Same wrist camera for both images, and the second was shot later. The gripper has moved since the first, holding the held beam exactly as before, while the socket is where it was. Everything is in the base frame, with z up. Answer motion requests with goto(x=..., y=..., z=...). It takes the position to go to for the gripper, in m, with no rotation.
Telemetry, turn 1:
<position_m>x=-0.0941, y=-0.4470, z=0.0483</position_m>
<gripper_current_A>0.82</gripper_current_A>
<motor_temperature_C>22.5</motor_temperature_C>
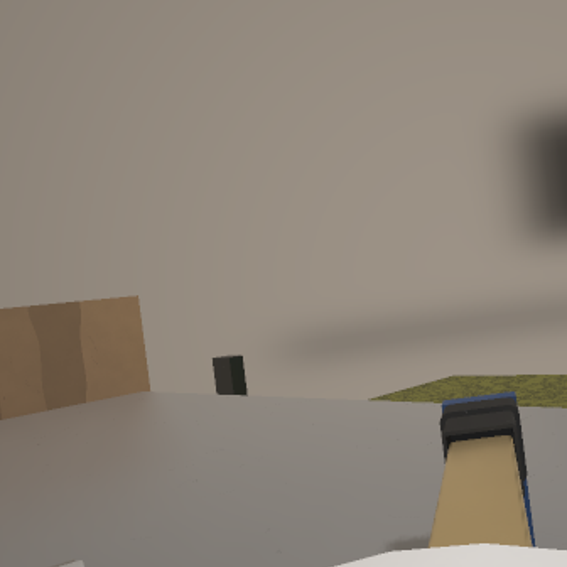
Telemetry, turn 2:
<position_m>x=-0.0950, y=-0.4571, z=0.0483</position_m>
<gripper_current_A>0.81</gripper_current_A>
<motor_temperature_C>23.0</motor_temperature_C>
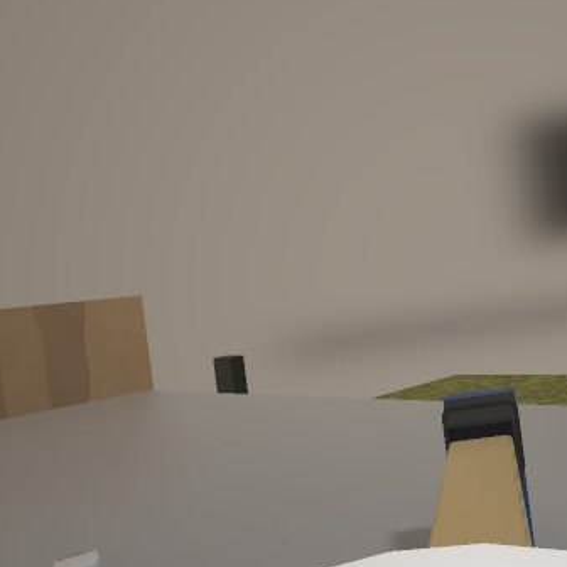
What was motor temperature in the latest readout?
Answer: 23.0 C
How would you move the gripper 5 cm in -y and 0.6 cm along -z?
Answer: goto(x=-0.0950, y=-0.5071, z=0.0423)
